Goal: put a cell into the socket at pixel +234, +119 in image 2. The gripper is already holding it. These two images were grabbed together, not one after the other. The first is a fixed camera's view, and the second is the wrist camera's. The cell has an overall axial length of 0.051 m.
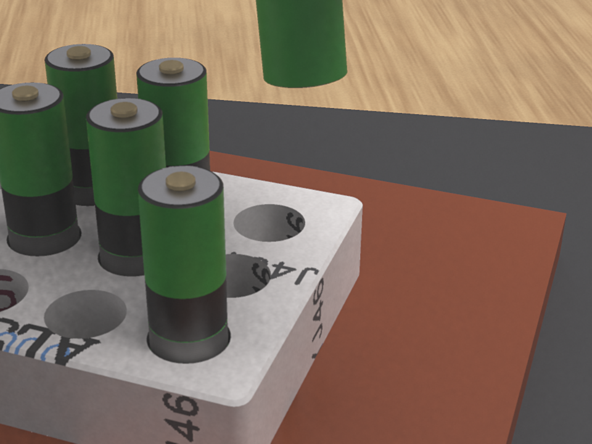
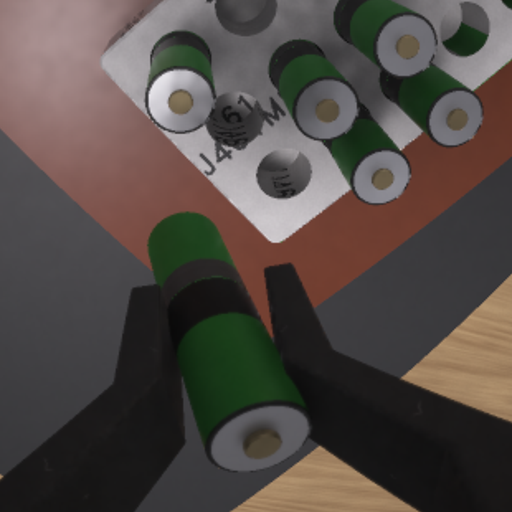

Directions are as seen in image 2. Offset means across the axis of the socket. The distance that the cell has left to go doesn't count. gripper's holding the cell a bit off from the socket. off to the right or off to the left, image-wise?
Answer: to the left
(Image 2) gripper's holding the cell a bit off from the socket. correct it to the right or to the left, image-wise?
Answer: to the right
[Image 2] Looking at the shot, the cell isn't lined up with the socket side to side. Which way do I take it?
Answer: Right
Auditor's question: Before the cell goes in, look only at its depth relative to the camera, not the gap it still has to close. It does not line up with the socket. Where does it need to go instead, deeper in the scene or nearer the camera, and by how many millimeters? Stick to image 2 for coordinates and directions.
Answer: Nearer the camera, 6.4 mm
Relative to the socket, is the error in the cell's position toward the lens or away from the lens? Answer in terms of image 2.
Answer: Away from the lens
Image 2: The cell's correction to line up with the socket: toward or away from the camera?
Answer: Toward
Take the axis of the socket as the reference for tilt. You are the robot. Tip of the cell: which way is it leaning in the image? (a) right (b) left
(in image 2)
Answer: b
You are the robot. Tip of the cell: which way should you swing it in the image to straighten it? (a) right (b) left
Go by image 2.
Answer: a
